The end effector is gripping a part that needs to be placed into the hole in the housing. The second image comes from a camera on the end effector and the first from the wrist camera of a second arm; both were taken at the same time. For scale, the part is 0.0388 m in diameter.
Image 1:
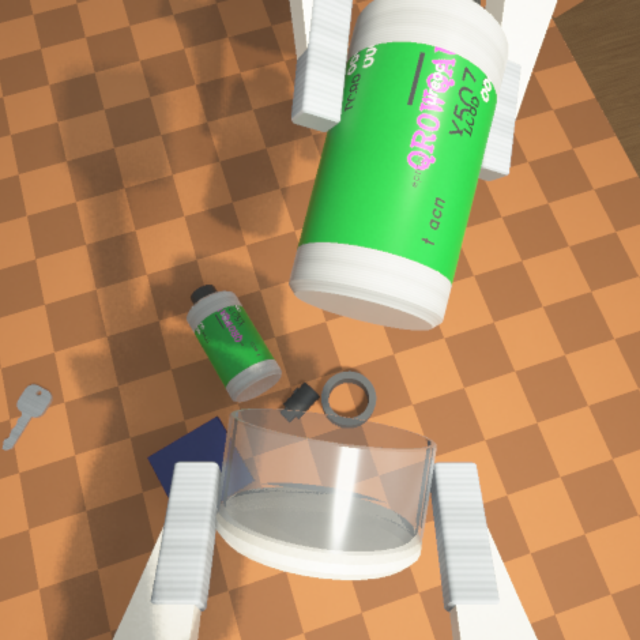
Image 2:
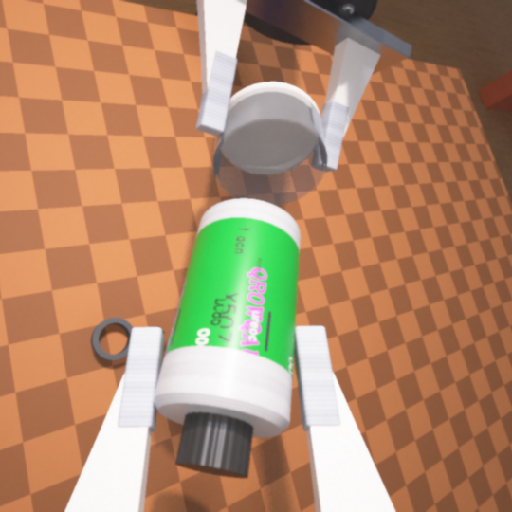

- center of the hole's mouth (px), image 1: [333, 426]
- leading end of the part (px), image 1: [362, 311]
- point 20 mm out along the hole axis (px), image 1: [345, 339]
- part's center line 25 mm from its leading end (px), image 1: [387, 214]
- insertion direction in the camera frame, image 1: [-0.14, 0.99, 0.02]
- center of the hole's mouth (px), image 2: [269, 167]
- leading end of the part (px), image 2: [249, 230]
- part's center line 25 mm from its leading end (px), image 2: [241, 285]
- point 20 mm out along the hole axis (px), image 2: [270, 203]
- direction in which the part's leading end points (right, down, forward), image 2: [0.16, -0.80, 0.58]
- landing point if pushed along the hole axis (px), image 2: [250, 181]
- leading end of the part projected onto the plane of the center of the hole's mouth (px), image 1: [346, 422]
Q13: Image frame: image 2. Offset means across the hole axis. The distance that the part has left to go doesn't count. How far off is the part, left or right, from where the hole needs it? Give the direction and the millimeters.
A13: 8.2 mm left
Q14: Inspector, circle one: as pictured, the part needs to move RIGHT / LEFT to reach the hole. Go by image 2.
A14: Right
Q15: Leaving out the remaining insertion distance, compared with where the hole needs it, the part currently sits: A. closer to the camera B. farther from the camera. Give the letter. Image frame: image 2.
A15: B
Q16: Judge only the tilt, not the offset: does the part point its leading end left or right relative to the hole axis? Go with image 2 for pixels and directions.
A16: right
